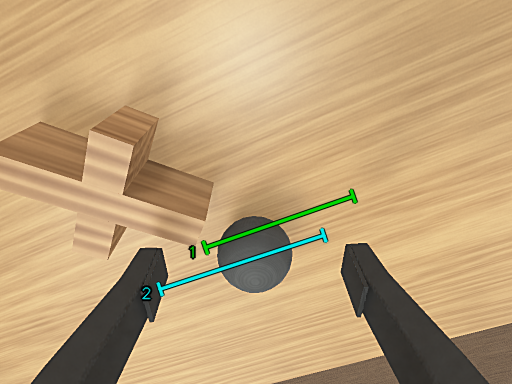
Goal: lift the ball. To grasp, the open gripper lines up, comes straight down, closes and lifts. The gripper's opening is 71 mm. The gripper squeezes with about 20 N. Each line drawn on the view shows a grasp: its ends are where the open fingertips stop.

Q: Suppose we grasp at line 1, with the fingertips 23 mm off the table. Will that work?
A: No.
